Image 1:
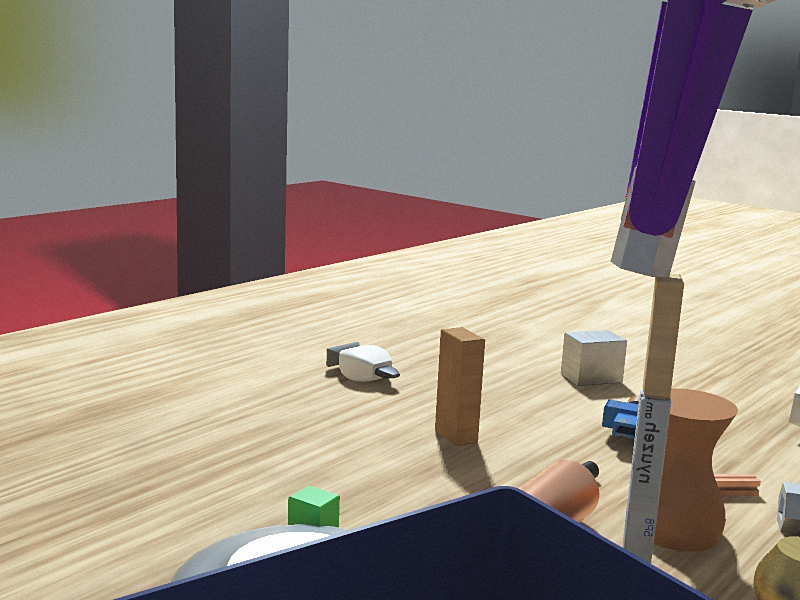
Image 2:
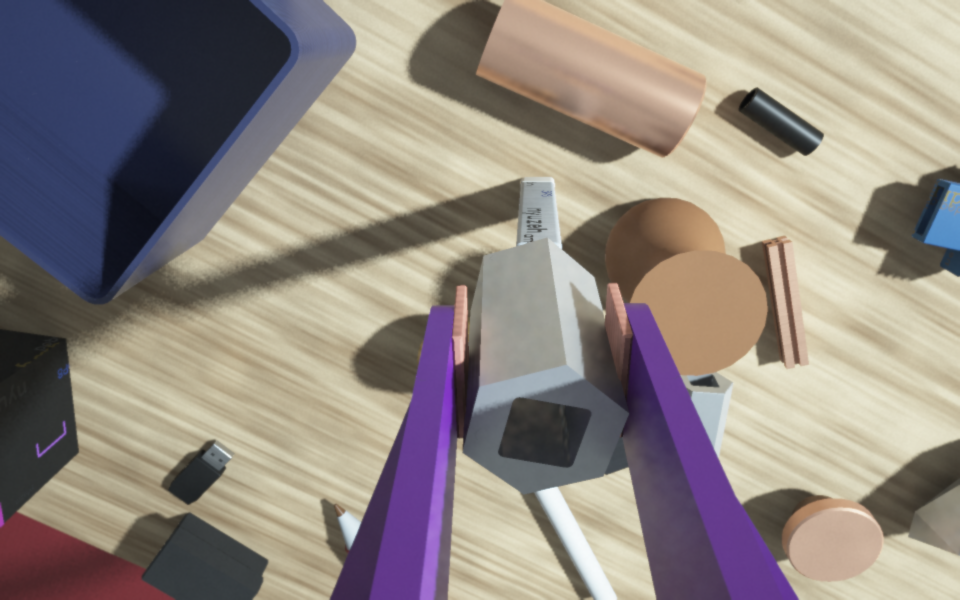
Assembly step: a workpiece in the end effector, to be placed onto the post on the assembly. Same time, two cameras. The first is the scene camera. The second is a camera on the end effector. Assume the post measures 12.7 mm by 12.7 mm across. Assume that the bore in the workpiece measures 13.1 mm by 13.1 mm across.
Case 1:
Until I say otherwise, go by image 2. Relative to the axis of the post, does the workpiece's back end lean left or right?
right

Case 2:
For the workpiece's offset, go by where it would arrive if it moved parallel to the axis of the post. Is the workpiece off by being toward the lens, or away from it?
Toward the lens, 14.7 mm.

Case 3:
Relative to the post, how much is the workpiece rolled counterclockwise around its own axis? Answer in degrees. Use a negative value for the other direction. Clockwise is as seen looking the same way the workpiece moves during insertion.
-13.3

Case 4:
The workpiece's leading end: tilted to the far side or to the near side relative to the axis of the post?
near side

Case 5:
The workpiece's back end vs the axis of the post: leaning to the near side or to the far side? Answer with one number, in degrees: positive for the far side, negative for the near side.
8.7

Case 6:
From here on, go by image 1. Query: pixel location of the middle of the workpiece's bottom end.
x=639, y=269

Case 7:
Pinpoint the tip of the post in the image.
x=670, y=275

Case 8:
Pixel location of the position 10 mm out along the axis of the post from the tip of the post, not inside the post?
x=672, y=255

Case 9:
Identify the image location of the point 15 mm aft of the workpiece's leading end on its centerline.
x=647, y=239

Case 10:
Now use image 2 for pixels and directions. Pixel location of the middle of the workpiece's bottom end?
x=531, y=293

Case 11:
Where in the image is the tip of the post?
x=540, y=349

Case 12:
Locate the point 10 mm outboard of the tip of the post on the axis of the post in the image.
x=540, y=369

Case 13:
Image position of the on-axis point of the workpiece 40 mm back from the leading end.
x=541, y=408

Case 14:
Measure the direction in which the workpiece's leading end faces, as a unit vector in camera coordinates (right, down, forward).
[0.02, -0.50, 0.86]

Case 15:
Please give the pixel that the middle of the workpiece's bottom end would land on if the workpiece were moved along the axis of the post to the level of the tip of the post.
x=531, y=290

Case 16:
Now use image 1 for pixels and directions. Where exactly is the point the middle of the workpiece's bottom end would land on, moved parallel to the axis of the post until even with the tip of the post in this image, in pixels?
x=638, y=273

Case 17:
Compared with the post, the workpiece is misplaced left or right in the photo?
Left

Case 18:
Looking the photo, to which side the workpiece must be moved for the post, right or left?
Right
